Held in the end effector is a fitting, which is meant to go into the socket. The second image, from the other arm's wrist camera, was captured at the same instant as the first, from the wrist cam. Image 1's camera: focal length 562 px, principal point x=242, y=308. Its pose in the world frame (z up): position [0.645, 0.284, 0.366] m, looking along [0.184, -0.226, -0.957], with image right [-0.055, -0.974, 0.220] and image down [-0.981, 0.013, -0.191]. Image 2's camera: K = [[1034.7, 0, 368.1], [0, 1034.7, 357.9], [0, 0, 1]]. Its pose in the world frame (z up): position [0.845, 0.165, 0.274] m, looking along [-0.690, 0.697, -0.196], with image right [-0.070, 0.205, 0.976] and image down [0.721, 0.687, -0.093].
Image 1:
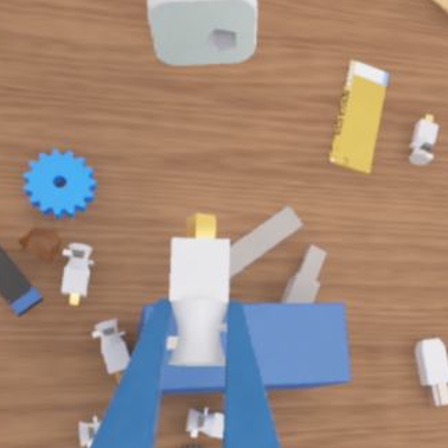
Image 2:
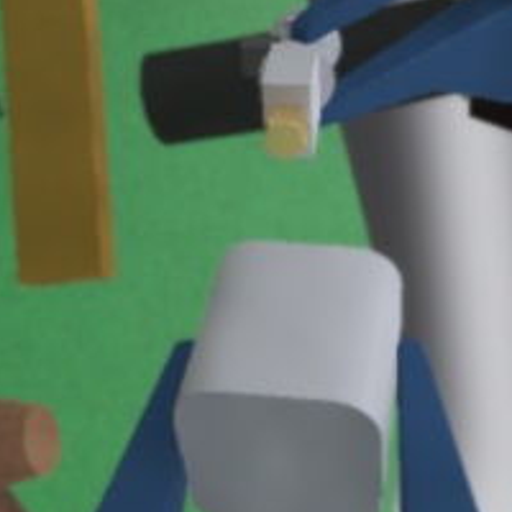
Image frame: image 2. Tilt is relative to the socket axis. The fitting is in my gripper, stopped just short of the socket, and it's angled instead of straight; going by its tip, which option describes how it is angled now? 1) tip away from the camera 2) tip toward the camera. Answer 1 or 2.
2
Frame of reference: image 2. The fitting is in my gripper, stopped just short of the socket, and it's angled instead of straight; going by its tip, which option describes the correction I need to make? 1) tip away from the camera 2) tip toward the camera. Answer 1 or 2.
1
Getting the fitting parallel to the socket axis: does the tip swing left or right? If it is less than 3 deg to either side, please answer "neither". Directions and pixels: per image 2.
neither
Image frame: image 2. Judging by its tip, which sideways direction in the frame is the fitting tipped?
Right
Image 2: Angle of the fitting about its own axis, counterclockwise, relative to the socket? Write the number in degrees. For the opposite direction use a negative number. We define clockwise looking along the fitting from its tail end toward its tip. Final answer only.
0
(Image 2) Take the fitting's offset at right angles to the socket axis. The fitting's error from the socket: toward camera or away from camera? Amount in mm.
Away from camera, 10 mm.
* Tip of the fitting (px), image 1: x=202, y=218
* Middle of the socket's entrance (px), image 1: x=221, y=40
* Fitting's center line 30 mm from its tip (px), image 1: x=198, y=332
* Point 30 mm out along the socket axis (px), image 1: x=228, y=144
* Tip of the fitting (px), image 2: x=283, y=141
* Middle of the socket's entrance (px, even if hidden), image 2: x=293, y=291
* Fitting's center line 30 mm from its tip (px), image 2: x=300, y=61
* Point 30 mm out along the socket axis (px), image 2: x=323, y=160
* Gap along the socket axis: 45 mm
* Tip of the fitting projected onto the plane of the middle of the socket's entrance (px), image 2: x=231, y=326
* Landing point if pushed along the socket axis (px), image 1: x=194, y=64
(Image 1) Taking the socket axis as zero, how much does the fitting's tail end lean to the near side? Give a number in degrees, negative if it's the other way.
-3
